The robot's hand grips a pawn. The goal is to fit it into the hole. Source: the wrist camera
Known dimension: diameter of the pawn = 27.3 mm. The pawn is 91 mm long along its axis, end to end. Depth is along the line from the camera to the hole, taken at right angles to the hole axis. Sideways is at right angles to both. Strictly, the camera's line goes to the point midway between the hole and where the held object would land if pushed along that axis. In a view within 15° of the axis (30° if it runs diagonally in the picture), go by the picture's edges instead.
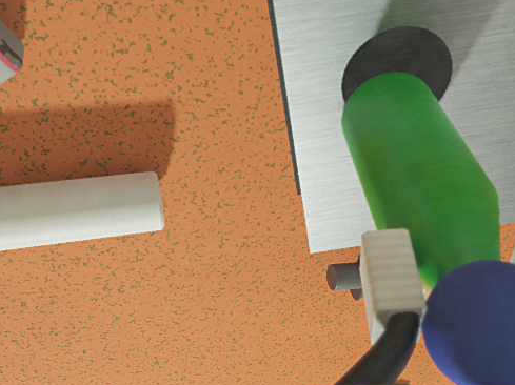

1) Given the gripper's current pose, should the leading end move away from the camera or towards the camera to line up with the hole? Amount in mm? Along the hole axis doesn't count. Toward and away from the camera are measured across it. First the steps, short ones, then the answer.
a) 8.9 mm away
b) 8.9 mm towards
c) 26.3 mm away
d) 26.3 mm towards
Leading end at (387, 116), hole at (396, 80)
Gap along the axis ≈ 1.4 mm
Pushed straight in, it lands at (386, 113)
Its miss has a component of 25.9 px away from the camera
Scale that way ≈ 2.9 px/mm
Offset = 25.9 / 2.9 = 8.9 mm
So: b

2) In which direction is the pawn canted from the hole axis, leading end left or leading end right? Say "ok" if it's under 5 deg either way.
ok

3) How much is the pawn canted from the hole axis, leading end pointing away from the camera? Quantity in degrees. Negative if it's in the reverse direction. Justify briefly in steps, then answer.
Leading end at (387, 116)
50 mm back along its center line: (441, 226)
If it were straight, that would be at (433, 242)
The difference has a component of 11.0 px towards the camera
At about 2.85 px/mm, that's 11.0 / 2.85 = 3.9 mm
Its rear end leans asin(3.9 / 50) = 4° that way, so its leading end points away from the camera
So: 4

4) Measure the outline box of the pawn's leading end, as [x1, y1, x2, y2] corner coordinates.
[342, 73, 432, 155]

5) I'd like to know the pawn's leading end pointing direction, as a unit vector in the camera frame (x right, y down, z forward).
[-0.10, -0.67, 0.74]

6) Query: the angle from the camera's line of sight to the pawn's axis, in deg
33 deg

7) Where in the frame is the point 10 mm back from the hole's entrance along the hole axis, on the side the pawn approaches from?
(404, 100)

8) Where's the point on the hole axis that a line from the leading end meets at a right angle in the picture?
(397, 83)
